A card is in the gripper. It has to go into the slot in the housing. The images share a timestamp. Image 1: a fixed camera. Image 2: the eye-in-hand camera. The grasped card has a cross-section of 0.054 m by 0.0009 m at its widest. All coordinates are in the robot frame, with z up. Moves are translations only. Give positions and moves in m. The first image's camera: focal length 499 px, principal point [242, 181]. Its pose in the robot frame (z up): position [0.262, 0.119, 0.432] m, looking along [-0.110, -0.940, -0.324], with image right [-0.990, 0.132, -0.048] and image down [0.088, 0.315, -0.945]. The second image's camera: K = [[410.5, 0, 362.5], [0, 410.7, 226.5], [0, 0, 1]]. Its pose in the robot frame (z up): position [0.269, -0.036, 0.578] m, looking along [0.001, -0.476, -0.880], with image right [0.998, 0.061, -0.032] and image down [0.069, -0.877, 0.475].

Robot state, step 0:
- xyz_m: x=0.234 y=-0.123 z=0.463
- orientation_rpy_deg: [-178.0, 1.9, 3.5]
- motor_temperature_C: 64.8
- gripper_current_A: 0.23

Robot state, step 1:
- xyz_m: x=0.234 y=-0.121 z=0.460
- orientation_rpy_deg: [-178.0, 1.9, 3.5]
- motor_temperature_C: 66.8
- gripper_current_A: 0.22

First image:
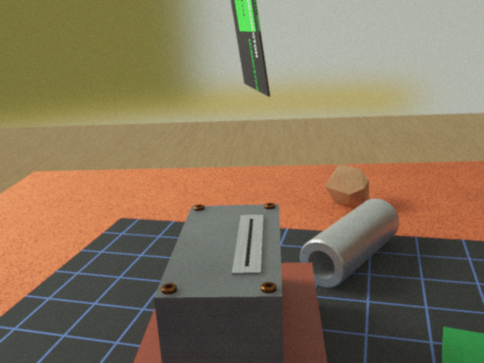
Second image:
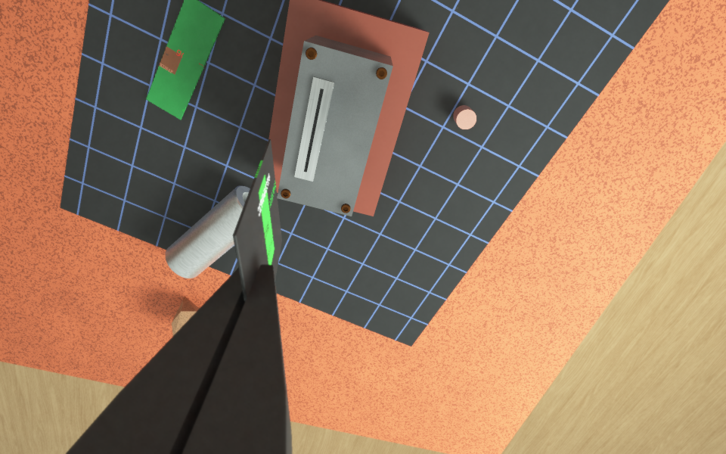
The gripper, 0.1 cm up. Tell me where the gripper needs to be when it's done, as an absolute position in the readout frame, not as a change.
x=0.234 y=-0.121 z=0.461

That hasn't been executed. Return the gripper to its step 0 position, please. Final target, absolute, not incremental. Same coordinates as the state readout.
x=0.234 y=-0.123 z=0.463

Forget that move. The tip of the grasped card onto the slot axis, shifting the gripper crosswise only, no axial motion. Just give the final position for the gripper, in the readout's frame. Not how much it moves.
x=0.242 y=-0.111 z=0.460
